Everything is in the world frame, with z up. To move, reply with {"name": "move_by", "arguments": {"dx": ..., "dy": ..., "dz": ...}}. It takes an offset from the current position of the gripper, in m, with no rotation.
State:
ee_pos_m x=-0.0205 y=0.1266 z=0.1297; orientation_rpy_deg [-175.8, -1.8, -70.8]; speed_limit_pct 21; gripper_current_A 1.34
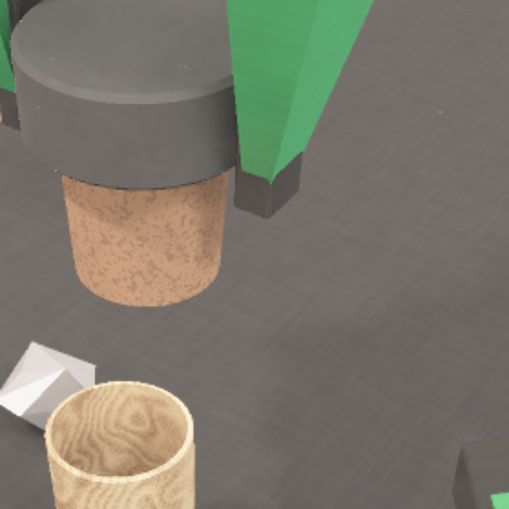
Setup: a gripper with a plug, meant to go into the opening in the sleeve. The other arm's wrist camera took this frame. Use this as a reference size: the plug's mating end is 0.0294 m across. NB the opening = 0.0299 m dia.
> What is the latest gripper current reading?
1.34 A

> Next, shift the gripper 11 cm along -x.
{"name": "move_by", "arguments": {"dx": -0.1100, "dy": 0.0000, "dz": 0.0000}}
